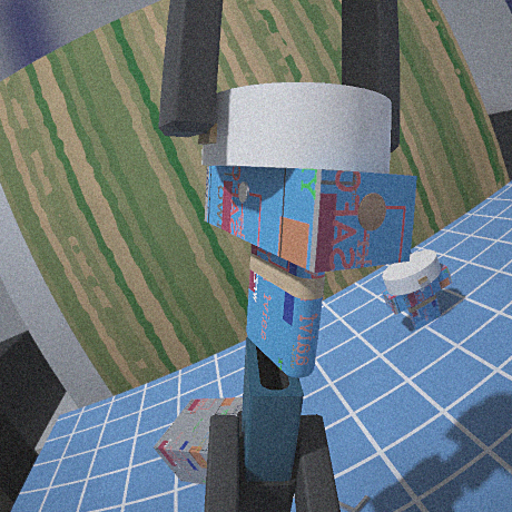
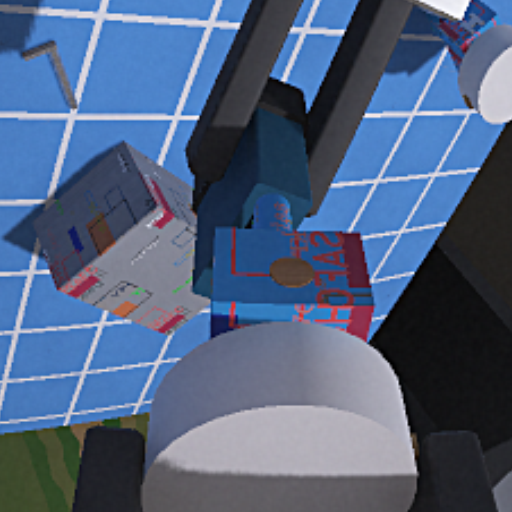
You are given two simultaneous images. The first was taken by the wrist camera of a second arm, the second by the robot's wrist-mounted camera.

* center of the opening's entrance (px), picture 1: (271, 362)
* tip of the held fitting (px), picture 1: (276, 352)
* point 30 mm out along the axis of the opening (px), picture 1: (279, 255)
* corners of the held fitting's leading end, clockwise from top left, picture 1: (244, 333), (265, 330), (316, 373), (291, 379)
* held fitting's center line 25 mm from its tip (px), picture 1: (284, 253)
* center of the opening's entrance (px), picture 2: (249, 250)
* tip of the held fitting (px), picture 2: (267, 246)
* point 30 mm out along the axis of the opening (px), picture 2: (251, 358)
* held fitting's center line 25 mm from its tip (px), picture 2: (271, 340)
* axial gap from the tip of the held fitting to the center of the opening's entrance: 7.4 mm
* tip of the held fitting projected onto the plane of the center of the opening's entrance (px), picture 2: (266, 222)
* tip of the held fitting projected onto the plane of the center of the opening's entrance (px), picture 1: (274, 377)
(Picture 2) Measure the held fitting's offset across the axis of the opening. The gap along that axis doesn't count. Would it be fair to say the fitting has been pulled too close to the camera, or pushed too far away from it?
pulled
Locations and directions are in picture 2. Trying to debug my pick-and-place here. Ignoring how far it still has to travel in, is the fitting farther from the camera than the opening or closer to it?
Closer
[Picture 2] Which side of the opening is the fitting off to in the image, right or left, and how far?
Right, 3.5 mm
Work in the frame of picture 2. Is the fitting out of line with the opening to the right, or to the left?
right
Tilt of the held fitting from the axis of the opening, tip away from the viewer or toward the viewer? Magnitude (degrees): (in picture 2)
0°
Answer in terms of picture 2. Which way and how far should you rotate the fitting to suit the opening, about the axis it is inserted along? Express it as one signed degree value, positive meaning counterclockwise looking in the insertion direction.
-22°
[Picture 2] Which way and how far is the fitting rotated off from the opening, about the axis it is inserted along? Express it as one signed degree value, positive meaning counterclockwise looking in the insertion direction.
+22°
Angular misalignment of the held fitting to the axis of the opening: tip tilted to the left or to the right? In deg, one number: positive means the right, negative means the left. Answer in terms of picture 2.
0
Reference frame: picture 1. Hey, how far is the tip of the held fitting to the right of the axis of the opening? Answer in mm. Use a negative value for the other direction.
1.3
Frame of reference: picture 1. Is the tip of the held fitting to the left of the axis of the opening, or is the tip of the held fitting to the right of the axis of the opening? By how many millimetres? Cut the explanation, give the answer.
1.3 mm right
